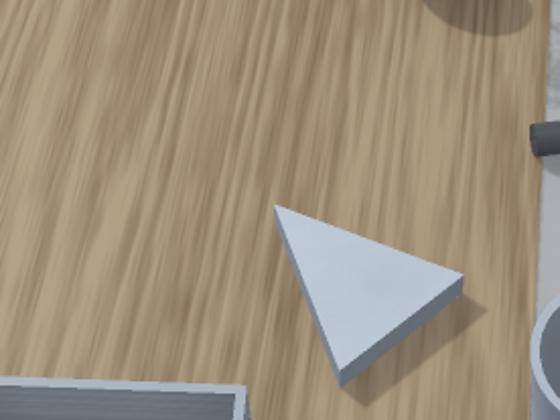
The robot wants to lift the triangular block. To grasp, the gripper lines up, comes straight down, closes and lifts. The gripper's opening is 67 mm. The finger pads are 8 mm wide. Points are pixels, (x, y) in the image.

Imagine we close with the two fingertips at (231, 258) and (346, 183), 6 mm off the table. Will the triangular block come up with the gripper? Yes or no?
Yes
